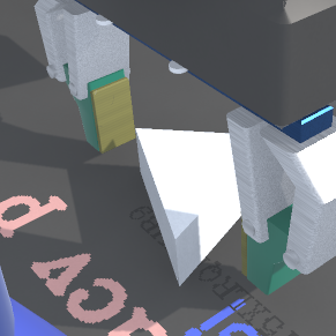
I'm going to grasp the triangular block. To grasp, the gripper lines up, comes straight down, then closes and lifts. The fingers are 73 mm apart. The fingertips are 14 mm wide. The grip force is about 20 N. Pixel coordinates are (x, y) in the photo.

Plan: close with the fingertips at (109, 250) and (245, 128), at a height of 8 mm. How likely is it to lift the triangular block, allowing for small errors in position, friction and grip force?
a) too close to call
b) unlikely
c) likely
a
